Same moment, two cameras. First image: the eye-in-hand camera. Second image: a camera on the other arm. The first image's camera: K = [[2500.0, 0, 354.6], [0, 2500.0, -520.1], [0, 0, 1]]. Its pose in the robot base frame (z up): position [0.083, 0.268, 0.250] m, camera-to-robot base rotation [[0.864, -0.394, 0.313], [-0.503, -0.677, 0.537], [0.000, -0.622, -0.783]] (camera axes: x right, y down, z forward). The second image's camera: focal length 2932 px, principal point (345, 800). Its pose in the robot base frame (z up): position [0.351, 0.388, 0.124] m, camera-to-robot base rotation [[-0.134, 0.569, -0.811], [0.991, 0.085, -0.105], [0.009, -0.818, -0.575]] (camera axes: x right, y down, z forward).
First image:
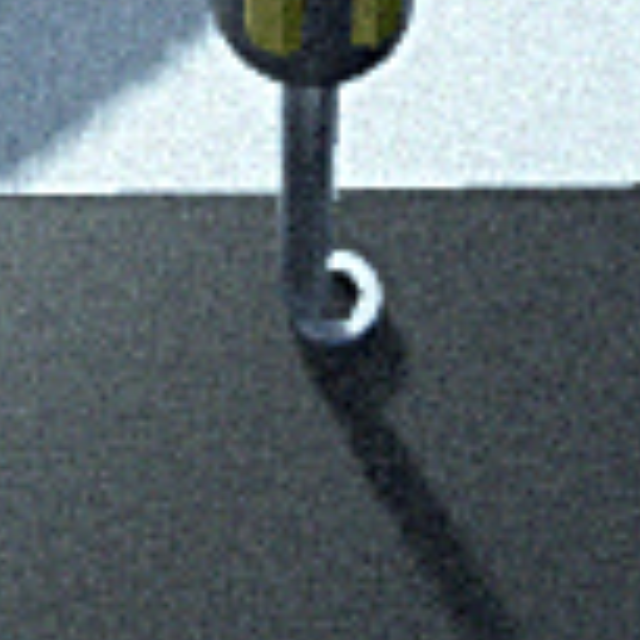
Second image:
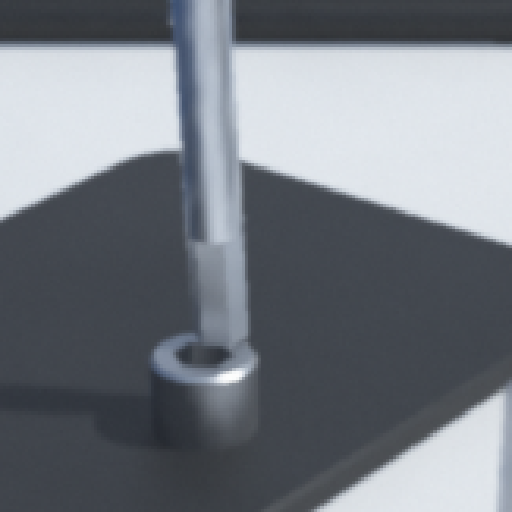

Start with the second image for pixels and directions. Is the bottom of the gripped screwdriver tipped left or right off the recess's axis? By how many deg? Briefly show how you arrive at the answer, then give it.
Bottom at (221, 338)
20 mm back along its center line: (207, 119)
If it were straight, that would be at (217, 118)
The difference has a component of 9.7 px left
At about 12.08 px/mm, that's 9.7 / 12.08 = 0.8 mm
Its rear end leans asin(0.8 / 20) = 2° that way, so its bottom points right
Answer: right, 2°
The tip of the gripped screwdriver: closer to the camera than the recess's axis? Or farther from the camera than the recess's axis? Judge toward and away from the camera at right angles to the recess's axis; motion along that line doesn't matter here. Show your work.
The second image: bottom at (221, 338), recess at (203, 354)
The first image: bottom at (303, 299), recess at (335, 294)
Let g be the gap along the axis, d the offset away from the second image's camera, and s the offset to the right in the second image
s ≈ 1.6 mm
In the second image it looks 1.4 mm out along the axis: 0.9 g + 0.45 d = 1.4
In the first image it looks -3.1 mm across the axis (right is positive): -0.77 d - 0.63 s = -3.1
Solving: g = 0.2 mm, d = 2.7 mm
Answer: farther
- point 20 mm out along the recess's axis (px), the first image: (333, 214)
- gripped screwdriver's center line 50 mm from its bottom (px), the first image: (309, 92)
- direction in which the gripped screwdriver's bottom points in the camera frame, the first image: [-0.03, 0.60, 0.80]
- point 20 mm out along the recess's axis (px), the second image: (198, 134)
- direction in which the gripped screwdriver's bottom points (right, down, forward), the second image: [0.03, 0.82, 0.58]
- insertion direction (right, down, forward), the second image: [-0.01, 0.82, 0.58]
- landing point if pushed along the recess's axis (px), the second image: (221, 340)
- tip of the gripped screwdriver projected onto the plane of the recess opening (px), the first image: (303, 300)
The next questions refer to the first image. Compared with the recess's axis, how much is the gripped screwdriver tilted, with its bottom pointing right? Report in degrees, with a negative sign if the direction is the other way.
-1
